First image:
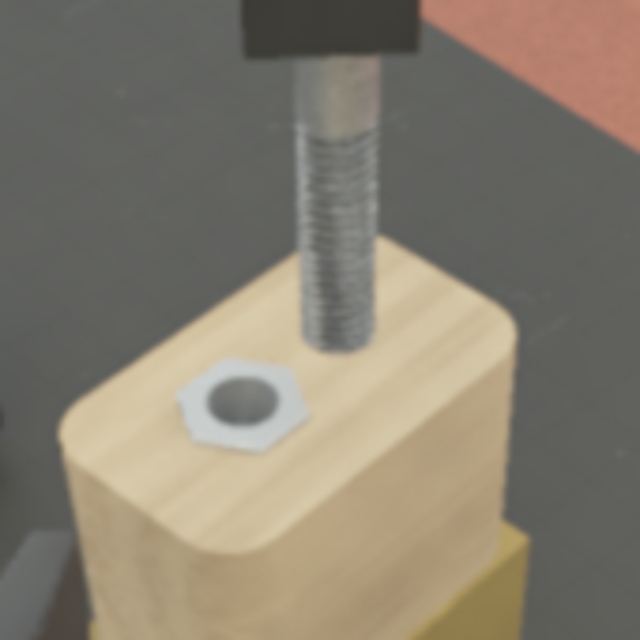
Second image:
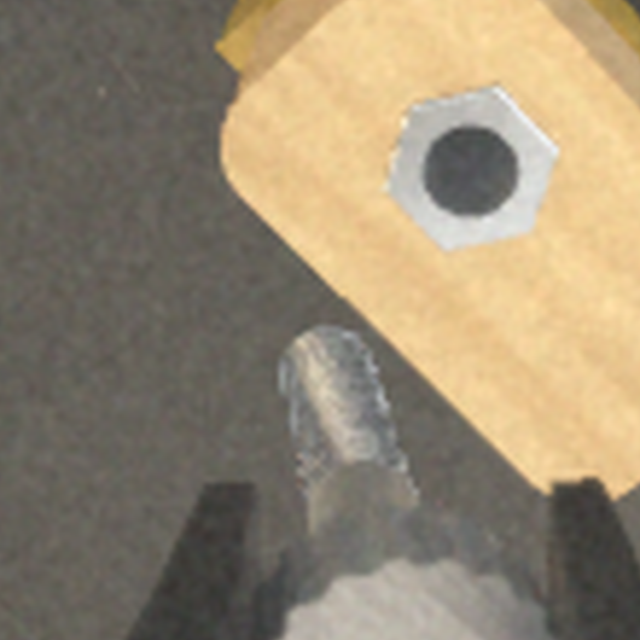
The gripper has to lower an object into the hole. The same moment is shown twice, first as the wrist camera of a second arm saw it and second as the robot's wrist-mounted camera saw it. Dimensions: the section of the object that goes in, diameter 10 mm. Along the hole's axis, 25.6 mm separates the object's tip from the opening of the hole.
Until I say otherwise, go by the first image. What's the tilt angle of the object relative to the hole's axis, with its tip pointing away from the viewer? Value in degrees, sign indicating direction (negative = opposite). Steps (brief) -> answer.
If it were straight, the object would be seen about 48° from end-on
It's seen about 57° from end-on
Its tail end leans 57 - 48 = 9° away from the viewer, so its tip points toward the viewer
Answer: -9
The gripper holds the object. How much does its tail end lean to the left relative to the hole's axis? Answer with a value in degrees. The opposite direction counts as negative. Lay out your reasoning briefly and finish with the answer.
Tip at (338, 336)
30 mm back along its center line: (337, 123)
If it were straight, that would be at (333, 144)
The difference has a component of 5.5 px to the right
At about 8.45 px/mm, that's 5.5 / 8.45 = 0.7 mm
Its tail end leans asin(0.7 / 30) = 1° that way, so its tip points to the left
Answer: -1
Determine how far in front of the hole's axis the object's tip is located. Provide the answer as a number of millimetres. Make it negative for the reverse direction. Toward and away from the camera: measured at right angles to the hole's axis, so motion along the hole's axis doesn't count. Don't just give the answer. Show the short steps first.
The first image: tip at (338, 336), hole at (242, 401)
The second image: tip at (325, 369), hole at (470, 172)
Let g be the gap along the axis, d the offset away from the first image's camera, and s the offset to the right in the first image
s ≈ 13.6 mm
In the first image it looks 7.6 mm out along the axis: 0.72 g + 0.69 d - 0.02 s = 7.6
In the second image it looks -16.2 mm across the axis (right is positive): 1.0 d - 0.09 s = -16.2
Solving: g = 25.3 mm, d = -15.0 mm
Answer: 15.0
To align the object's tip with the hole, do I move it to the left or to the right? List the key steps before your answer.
Tip at (338, 336), hole at (242, 401)
Gap along the axis ≈ 25.6 mm
Pushed straight in, it lands at (341, 471)
Its miss has a component of 94.4 px to the right
Scale that way ≈ 6.96 px/mm
Offset = 94.4 / 6.96 = 13.6 mm
Answer: Left
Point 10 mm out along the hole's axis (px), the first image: (238, 350)
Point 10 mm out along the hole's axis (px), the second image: (472, 198)
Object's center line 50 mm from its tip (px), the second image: (391, 620)
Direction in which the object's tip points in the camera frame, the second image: [-0.17, -0.50, 0.85]
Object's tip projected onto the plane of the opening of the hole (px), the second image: (336, 284)
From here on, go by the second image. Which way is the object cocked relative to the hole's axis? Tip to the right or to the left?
Left
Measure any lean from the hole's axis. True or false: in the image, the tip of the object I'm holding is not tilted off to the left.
False
